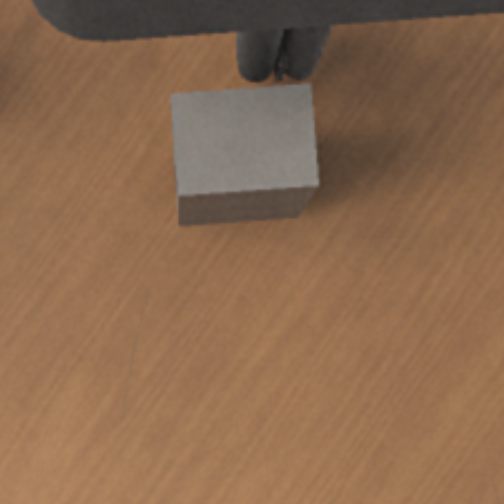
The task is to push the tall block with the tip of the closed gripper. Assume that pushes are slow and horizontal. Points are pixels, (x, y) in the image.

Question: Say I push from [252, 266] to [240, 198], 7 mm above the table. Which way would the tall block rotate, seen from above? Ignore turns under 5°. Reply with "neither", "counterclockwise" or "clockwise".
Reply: neither
